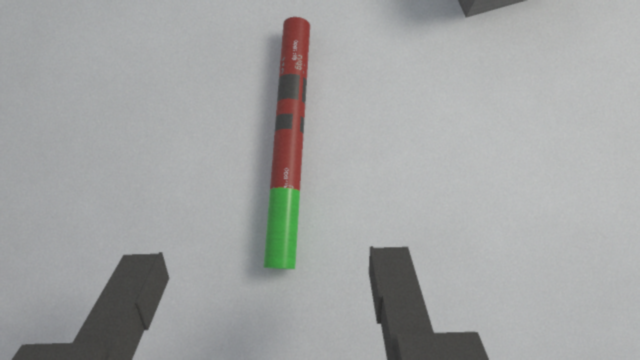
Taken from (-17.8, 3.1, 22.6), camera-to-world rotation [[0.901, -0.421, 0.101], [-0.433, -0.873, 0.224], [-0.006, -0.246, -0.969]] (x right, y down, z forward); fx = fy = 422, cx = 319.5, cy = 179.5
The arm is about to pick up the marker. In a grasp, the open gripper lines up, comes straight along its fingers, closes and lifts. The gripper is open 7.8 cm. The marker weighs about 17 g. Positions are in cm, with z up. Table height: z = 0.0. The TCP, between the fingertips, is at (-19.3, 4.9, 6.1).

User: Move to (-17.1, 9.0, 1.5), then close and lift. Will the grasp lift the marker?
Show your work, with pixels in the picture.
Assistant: Open fingertips: (210, 176) and (361, 172)
Their height above the table: 1.5 cm
Way in: clear.
The fingers overlap it by 0.8 cm from their tips.
Width at the pads: 1.4 cm
Once gripped, the pads press on it about 25° from head-on.
Weight: about 17 g
Center of mass: (288, 138)
The pads can hold that.
Answer: Yes

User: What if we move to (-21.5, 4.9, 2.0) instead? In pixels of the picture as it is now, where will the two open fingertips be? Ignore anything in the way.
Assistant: (154, 289) and (319, 284)

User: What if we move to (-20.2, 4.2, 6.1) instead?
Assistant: (151, 290) and (357, 284)

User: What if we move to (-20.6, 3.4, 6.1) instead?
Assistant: (148, 317) and (357, 311)

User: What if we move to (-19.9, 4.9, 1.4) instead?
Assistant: (189, 274) and (347, 270)

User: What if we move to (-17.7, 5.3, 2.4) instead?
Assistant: (223, 246) and (387, 242)

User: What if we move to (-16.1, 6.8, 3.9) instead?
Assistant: (235, 197) and (408, 192)

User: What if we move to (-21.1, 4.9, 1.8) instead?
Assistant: (162, 286) and (326, 281)
